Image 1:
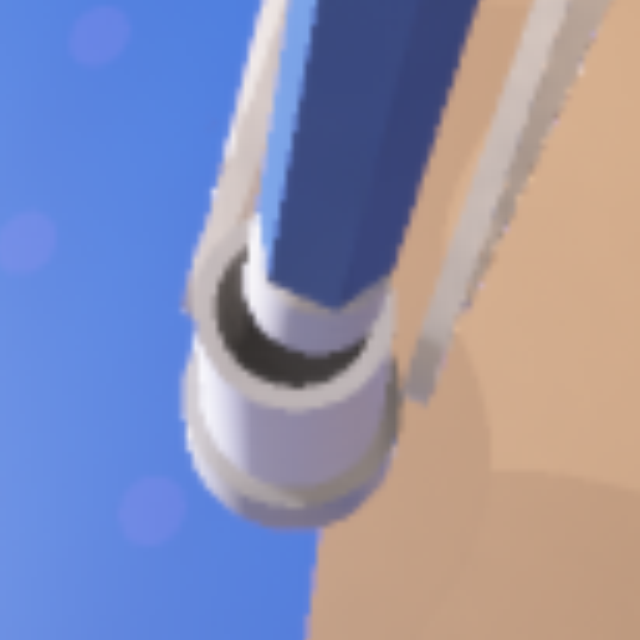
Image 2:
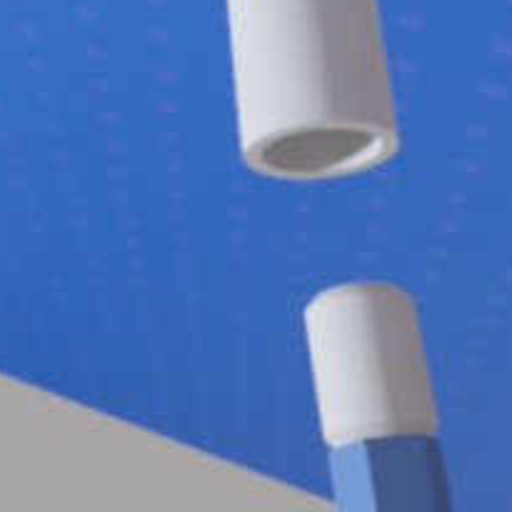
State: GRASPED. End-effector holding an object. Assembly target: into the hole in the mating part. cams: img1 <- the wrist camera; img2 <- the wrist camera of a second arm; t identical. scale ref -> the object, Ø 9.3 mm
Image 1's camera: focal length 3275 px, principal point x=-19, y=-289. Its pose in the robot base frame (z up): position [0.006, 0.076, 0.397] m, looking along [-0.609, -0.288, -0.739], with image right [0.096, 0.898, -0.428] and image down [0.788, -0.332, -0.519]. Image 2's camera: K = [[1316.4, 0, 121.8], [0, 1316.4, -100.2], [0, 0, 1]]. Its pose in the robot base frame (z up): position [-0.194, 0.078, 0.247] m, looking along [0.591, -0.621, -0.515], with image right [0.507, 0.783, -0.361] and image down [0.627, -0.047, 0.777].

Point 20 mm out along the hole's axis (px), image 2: x=349, y=377
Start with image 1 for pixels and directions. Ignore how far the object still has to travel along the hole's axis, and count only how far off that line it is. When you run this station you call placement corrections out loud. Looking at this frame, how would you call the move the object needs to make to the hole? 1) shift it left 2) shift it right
1
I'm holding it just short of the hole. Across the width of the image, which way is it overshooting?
To the right.
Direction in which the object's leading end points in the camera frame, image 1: [0.04, 0.40, 0.91]
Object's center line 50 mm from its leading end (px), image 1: x=368, y=52
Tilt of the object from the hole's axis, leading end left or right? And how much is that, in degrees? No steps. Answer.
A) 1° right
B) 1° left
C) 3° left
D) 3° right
C
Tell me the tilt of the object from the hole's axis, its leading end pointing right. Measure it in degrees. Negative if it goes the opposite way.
-3
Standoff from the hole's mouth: 13.0 mm
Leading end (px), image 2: x=357, y=295
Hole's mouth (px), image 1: x=294, y=308
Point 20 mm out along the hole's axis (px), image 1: x=295, y=236
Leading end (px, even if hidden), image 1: x=314, y=287
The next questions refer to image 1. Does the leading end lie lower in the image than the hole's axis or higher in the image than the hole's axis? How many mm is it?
Lower, 1.6 mm
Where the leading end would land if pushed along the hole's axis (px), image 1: x=312, y=331
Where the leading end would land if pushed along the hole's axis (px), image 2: x=338, y=154
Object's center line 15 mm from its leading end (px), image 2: x=390, y=479
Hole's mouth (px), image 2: x=320, y=151
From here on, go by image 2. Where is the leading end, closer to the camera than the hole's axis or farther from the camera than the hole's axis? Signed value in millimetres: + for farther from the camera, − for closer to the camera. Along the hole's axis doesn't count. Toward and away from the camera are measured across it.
1.3
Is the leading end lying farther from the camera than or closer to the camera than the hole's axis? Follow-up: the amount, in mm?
Farther, 1.3 mm
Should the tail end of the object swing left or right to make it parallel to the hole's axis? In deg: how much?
Left, 2°
